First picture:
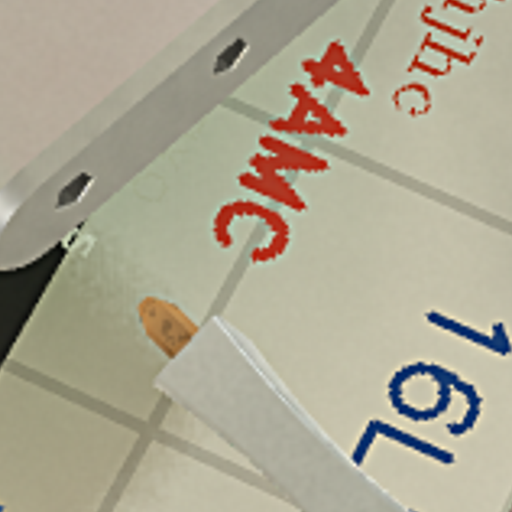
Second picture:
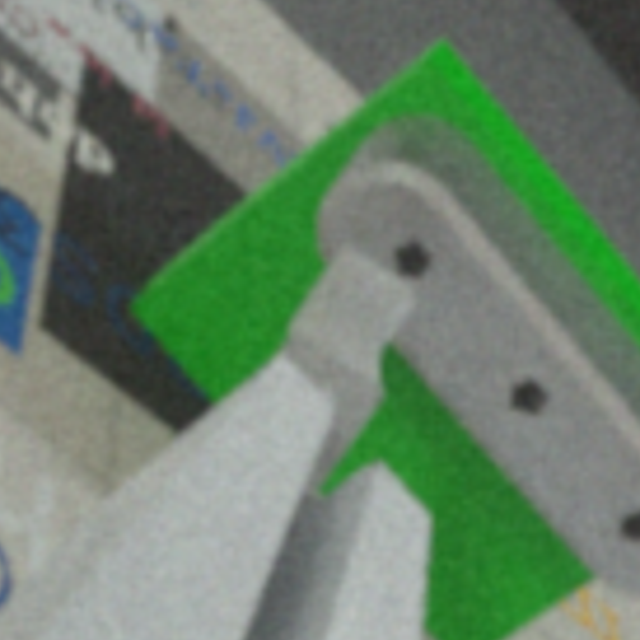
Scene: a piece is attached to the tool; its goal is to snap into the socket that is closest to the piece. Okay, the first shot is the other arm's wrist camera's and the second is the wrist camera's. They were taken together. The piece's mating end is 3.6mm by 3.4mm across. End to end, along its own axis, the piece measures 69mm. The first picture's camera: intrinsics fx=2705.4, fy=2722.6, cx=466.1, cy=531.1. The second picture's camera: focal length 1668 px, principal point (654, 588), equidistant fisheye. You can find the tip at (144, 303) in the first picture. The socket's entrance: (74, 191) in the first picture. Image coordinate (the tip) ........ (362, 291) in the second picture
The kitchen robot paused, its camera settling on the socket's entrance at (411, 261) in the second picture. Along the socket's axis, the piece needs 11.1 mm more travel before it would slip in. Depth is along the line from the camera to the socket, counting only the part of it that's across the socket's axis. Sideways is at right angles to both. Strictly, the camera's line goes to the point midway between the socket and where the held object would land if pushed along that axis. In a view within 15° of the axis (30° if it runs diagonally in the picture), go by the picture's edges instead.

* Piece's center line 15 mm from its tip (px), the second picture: (341, 335)
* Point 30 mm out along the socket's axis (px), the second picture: (364, 368)
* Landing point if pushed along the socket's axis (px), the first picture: (57, 219)
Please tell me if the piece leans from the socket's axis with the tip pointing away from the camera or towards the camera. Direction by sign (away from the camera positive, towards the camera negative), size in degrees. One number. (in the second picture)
5
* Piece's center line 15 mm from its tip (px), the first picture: (259, 418)
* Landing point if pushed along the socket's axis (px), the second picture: (379, 256)
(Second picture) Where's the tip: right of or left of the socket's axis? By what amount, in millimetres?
3.0 mm left
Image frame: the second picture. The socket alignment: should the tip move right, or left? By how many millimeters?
3.0 mm right
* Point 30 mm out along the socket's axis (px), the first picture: (314, 423)
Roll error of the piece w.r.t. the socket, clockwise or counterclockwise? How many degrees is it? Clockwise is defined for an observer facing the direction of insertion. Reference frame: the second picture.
Can't tell exactly from this view: probably between 2 degrees counterclockwise and 34 degrees counterclockwise. A closer look or another angle would help.
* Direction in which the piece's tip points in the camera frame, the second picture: [-0.05, -0.41, 0.91]
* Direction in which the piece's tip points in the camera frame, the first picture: [-0.68, -0.67, 0.29]
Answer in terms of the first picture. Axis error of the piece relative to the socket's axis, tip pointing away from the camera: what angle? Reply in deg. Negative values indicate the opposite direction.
5
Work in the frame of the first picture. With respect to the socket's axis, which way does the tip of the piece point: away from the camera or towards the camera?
Away
